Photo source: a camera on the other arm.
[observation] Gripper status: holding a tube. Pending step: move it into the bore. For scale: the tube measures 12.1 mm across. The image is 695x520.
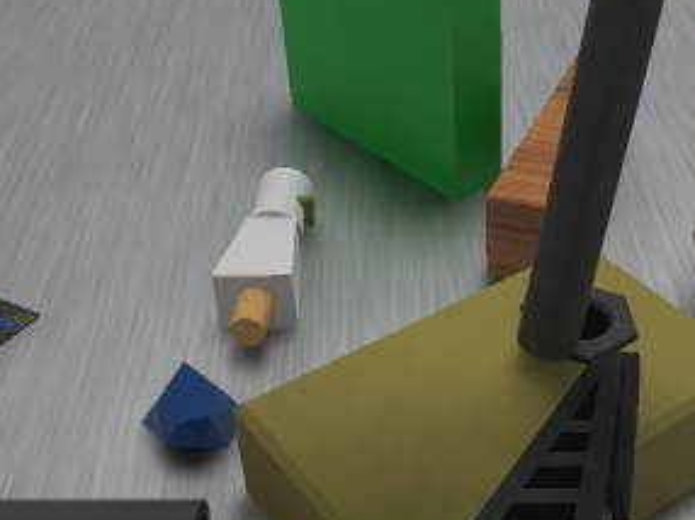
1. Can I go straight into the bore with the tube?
No. Swing the tube's upper end 10° left and 4° towards the camera, pivoting on its lower end. Shift the tube 6.2 mm right and 9.7 mm away from the camera. Then guide it straight in.

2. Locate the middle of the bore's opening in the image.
[578, 317]

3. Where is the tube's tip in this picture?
[547, 341]

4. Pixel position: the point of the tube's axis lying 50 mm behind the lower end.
[599, 116]

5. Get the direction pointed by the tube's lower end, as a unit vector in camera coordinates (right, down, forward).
[-0.18, 0.85, 0.50]

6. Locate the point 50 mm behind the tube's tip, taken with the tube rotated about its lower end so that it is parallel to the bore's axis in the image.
[551, 119]

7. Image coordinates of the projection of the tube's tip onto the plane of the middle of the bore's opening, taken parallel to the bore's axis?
[546, 348]
